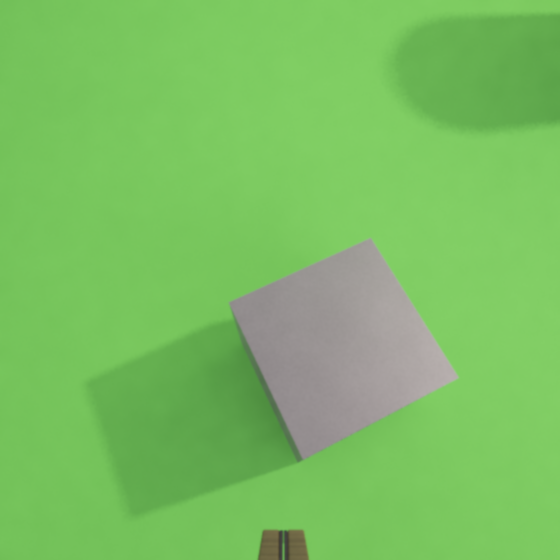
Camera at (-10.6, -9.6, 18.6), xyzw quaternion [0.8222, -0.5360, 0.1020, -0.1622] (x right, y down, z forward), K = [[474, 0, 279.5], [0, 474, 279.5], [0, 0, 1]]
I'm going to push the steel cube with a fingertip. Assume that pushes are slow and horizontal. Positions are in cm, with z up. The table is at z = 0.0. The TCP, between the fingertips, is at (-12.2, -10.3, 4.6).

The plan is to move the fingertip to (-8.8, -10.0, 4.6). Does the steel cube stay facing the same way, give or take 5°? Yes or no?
Yes
